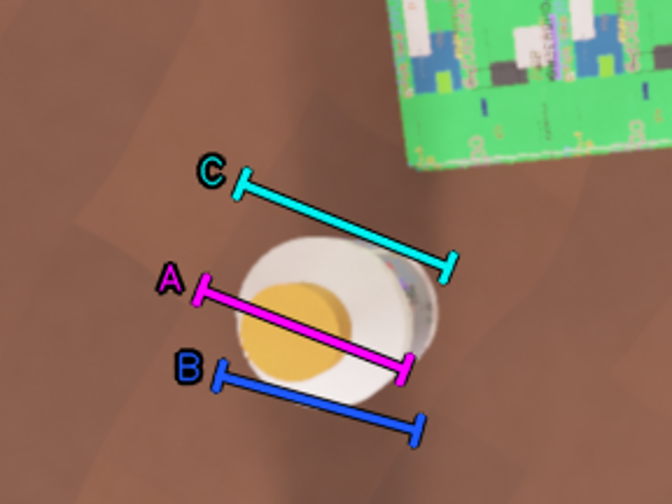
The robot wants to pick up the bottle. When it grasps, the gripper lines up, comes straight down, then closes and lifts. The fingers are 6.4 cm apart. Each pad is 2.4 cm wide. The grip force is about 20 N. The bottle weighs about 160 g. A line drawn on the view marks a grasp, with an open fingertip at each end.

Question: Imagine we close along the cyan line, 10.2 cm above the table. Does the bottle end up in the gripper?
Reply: No.
